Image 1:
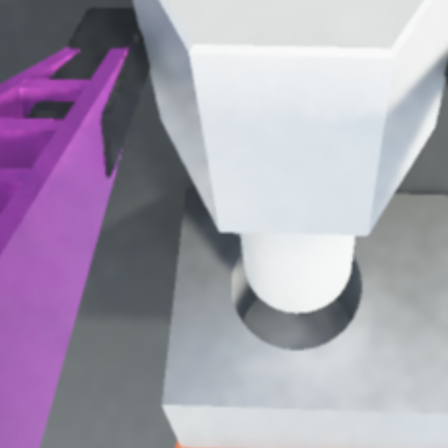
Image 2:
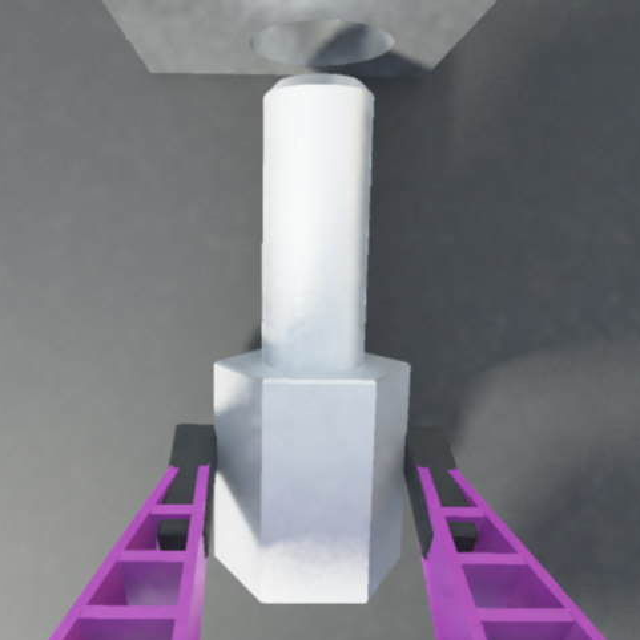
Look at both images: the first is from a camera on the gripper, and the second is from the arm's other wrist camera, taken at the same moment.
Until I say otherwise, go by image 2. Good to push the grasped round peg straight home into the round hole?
Yes. It's lined up and straight, so push it straight in.
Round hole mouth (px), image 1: (296, 284)
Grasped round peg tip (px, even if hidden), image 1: (297, 264)
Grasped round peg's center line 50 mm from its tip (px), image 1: (297, 105)
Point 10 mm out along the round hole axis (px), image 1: (296, 261)
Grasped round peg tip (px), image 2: (318, 85)
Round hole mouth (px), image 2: (321, 45)
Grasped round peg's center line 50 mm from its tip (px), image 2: (311, 389)
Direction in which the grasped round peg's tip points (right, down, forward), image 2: [0.01, -0.98, -0.18]
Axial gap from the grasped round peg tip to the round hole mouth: 5.6 mm
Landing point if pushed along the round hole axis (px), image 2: (319, 47)
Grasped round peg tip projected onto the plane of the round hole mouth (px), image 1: (297, 277)
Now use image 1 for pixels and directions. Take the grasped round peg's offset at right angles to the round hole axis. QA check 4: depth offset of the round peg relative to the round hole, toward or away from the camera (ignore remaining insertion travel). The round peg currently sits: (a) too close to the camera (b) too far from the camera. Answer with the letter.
b
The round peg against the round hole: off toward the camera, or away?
away
